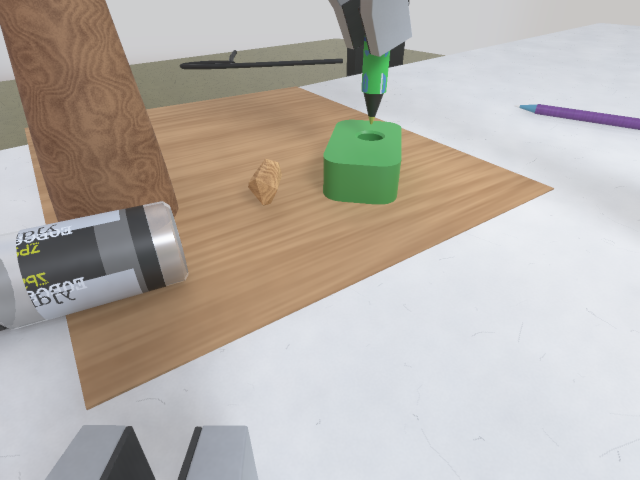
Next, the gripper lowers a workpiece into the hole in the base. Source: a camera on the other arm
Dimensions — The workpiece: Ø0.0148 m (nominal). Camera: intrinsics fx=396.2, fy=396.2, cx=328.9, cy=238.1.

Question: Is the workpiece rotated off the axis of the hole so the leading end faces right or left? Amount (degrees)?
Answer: 0°

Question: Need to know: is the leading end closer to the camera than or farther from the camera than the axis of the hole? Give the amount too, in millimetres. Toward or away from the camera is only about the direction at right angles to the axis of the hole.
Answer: farther, 0.2 mm
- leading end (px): [371, 123]
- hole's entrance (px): [370, 135]
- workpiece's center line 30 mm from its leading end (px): [375, 72]
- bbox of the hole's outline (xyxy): [357, 131, 382, 140]
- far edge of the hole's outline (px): [370, 131]
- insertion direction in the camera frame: [-0.01, 0.83, 0.56]
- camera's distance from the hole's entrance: 25.9 cm
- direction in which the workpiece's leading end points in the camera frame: [-0.02, 0.83, 0.56]
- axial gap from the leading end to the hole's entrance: 7.3 mm
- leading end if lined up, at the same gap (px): [371, 124]
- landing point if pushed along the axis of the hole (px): [370, 135]
